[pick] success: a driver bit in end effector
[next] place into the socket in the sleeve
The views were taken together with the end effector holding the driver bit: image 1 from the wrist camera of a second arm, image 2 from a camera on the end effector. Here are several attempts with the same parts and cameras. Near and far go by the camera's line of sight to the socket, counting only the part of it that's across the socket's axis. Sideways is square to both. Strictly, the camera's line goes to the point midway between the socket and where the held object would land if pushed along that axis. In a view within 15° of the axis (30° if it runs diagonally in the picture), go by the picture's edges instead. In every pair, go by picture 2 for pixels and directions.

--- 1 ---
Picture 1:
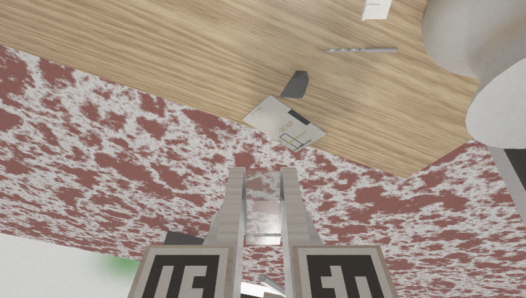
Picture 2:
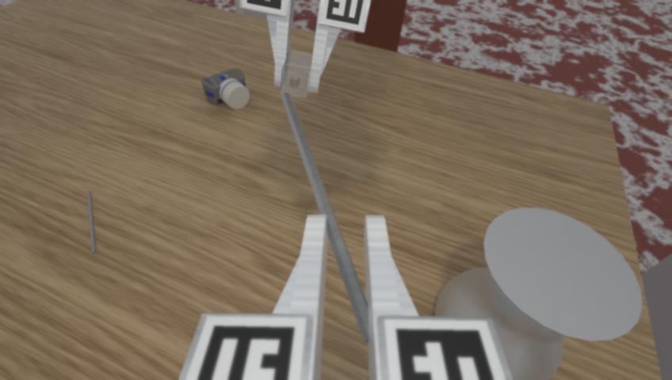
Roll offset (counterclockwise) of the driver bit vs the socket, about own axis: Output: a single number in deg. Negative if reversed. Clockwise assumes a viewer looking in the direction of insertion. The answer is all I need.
4.2
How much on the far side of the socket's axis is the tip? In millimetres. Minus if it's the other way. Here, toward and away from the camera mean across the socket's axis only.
-5
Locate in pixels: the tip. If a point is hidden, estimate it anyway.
x=286, y=96
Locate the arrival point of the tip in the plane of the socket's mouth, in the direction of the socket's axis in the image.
x=294, y=69

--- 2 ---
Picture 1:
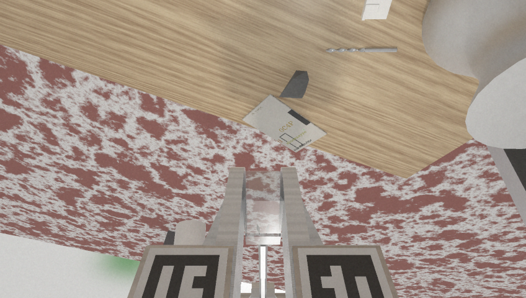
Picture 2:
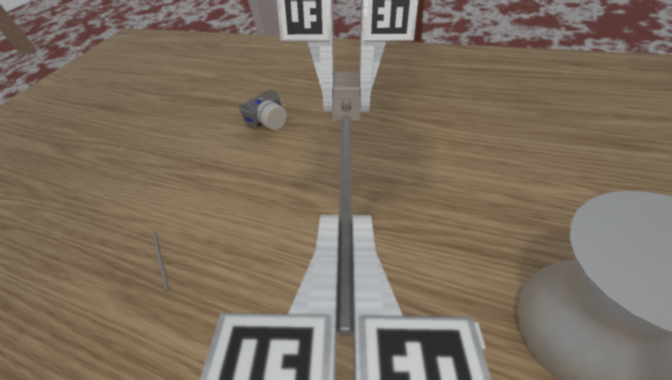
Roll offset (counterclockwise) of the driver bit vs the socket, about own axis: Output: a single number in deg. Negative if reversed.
0.0
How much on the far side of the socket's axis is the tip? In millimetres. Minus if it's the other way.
0
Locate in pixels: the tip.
x=346, y=118
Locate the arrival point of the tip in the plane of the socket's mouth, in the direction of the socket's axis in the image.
x=346, y=107

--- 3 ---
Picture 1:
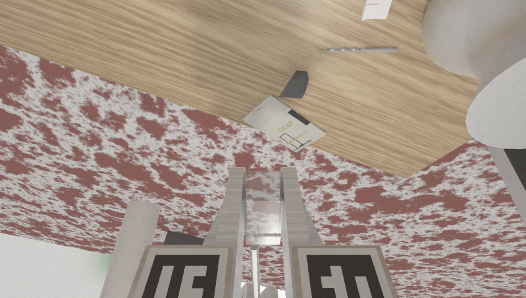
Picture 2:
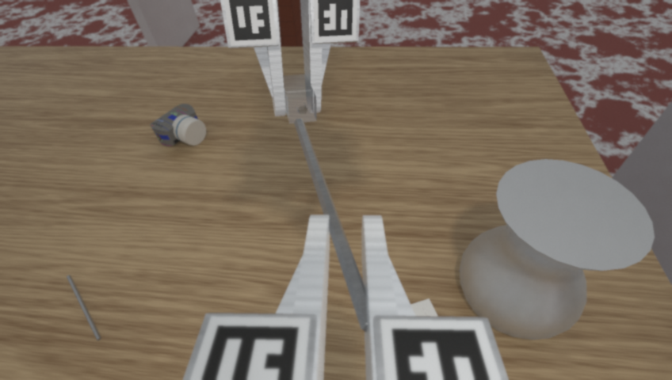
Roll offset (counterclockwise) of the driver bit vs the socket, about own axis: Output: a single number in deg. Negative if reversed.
1.9
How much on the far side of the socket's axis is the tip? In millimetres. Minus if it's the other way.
-1
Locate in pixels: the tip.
x=298, y=122
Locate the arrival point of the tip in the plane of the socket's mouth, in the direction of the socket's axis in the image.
x=294, y=109

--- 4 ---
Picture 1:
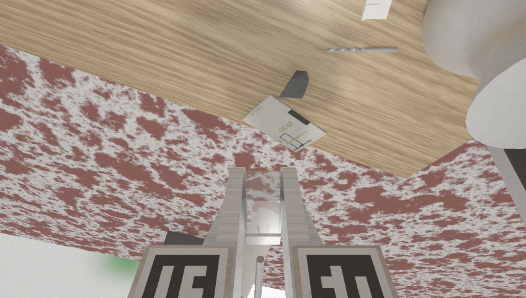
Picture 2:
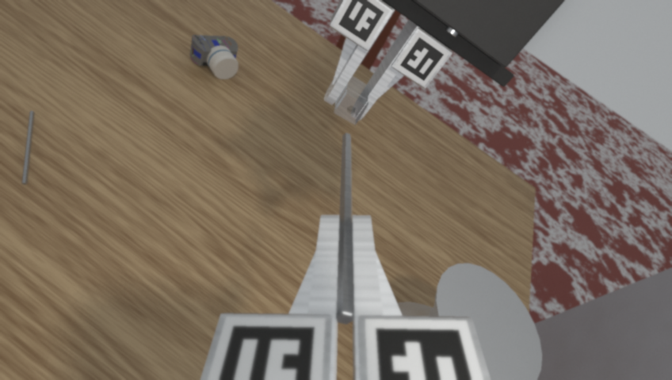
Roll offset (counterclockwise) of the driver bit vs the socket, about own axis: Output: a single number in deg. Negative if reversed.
13.2
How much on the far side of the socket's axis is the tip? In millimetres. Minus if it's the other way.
0
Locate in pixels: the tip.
x=346, y=136
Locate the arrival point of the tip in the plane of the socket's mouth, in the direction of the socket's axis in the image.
x=348, y=109

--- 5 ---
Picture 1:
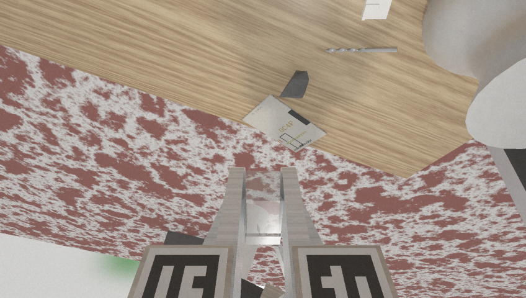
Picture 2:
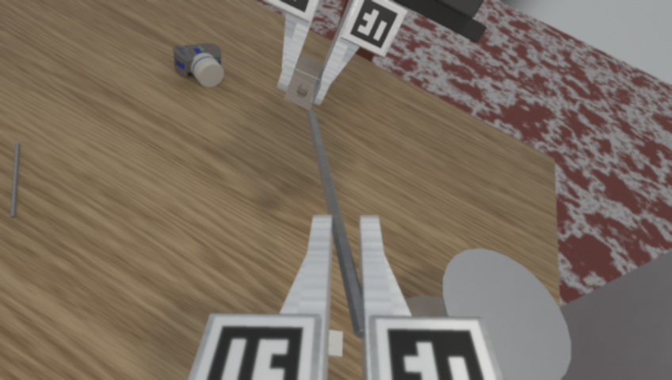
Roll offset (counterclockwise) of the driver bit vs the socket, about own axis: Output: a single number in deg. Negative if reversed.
18.3
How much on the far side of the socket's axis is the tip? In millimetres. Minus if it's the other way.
2
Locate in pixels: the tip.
x=311, y=113
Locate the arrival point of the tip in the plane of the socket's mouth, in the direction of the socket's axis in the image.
x=313, y=100
